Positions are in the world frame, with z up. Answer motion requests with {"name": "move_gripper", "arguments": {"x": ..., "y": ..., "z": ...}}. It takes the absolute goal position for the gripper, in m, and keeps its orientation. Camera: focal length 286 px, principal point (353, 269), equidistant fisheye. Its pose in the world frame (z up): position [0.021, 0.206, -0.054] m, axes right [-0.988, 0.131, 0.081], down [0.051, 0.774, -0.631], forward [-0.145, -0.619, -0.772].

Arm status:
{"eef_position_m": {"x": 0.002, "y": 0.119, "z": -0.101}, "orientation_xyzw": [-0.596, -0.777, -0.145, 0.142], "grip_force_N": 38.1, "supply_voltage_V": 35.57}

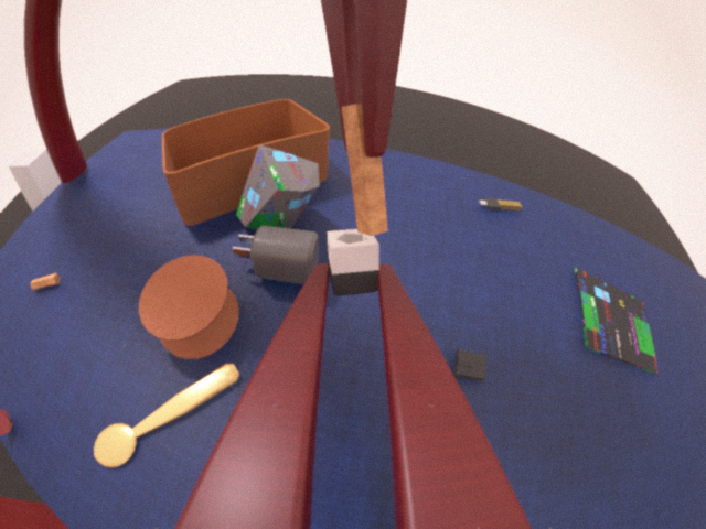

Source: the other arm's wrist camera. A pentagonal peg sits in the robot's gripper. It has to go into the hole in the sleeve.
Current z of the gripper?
-0.101 m
